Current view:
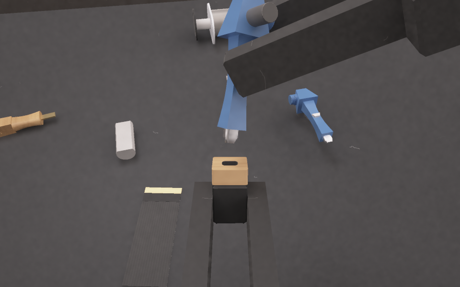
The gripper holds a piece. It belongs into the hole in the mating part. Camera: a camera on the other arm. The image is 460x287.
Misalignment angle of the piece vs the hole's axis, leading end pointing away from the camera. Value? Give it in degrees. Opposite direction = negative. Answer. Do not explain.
-16
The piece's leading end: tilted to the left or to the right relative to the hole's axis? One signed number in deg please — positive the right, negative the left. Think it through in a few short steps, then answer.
Leading end at [229, 142]
30 mm back along its center line: [240, 58]
If it were straight, that would be at [229, 57]
The difference has a component of 11.7 px to the right
At about 2.97 px/mm, that's 11.7 / 2.97 = 3.9 mm
Its back end leans asin(3.9 / 30) = 7° that way, so its leading end points to the left
Answer: -7
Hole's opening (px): [229, 163]
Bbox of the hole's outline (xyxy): [222, 161, 237, 165]
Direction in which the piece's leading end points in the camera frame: [-0.13, 0.98, 0.12]
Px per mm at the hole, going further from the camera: 1.2
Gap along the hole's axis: 8.2 mm
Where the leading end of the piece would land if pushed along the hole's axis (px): [229, 163]
